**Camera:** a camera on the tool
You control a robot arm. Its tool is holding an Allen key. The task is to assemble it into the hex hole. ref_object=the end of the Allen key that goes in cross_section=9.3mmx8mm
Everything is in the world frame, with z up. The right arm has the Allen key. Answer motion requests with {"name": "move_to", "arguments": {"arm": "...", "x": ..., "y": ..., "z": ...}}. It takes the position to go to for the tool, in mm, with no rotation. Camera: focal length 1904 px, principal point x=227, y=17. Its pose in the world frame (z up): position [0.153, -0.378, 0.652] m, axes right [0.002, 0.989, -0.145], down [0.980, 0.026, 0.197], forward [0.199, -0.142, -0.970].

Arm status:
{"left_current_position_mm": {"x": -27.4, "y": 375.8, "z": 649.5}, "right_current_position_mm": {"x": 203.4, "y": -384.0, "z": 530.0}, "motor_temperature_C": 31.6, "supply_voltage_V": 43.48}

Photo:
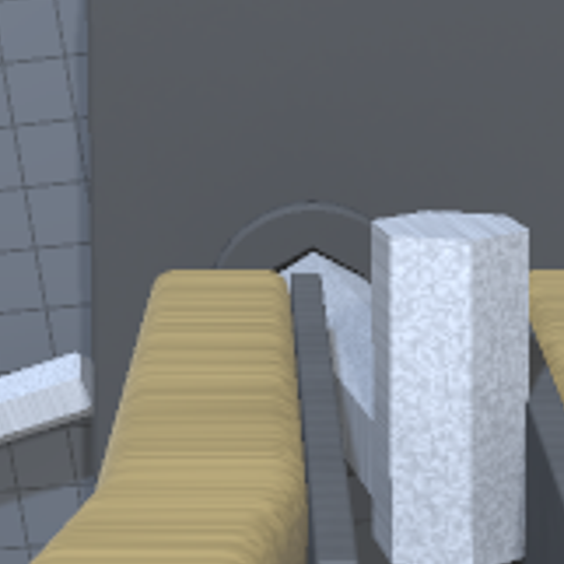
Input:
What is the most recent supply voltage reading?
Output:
43.48 V
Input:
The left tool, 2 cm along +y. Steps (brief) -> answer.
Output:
Now at {"x": -27.4, "y": 375.8, "z": 649.5}
Move by {"x": 0.0, "y": 20.0, "z": 0.0}
x: -27.4 + 0.0 = -27.4
y: 375.8 + 20.0 = 395.8
z: 649.5 + 0.0 = 649.5
Answer: {"name": "move_to", "arguments": {"arm": "left", "x": -27.4, "y": 395.8, "z": 649.5}}
